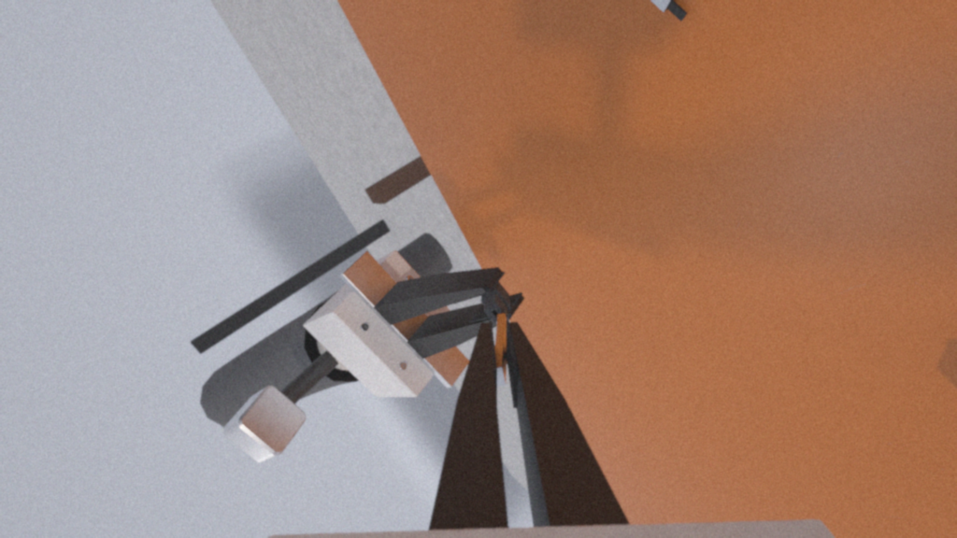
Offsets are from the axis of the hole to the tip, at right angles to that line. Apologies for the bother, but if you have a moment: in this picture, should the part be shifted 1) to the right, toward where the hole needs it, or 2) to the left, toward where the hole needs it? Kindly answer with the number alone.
2
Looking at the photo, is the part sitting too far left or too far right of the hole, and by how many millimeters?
Too far right, 3.2 mm
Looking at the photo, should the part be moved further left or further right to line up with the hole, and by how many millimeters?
Further left, 3.2 mm
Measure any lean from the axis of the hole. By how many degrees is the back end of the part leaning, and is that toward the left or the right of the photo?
3°, toward the left.
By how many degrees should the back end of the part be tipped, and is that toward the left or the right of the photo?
3°, toward the right.
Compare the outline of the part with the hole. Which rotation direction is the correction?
Counterclockwise
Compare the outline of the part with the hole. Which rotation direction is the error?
Clockwise
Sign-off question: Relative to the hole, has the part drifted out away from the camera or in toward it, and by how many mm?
In toward the camera, 2.0 mm
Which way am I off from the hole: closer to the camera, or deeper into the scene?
Closer to the camera.
